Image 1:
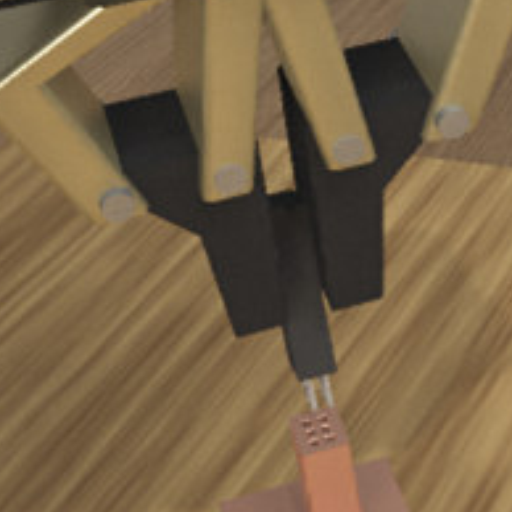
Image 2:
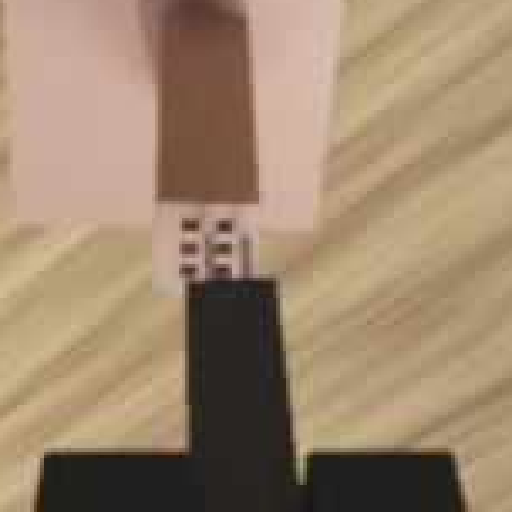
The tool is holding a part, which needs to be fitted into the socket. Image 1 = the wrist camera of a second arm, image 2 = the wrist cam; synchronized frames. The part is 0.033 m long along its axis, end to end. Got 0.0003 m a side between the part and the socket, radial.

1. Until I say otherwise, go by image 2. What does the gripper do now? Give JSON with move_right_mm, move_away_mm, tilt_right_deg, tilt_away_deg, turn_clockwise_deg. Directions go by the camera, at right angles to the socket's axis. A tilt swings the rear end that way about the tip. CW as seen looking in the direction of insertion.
{"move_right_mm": -1.4, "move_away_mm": 2.5, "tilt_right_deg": -1, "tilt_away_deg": 12, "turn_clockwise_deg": 2}
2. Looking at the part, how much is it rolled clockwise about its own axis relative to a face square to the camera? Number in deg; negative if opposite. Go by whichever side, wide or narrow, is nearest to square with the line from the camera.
4
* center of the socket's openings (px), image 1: (318,430)
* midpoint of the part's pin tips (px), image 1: (319,400)
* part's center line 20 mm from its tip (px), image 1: (295,282)
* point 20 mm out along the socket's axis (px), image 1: (299,325)
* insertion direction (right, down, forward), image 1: [0.09, 0.86, 0.51]
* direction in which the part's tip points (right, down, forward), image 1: [0.14, 0.94, 0.32]
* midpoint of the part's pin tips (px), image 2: (226,268)
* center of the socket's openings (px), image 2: (206,249)
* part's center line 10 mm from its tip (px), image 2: (233,375)
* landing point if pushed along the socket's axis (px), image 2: (224,226)
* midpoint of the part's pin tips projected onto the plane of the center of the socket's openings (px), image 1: (322,418)
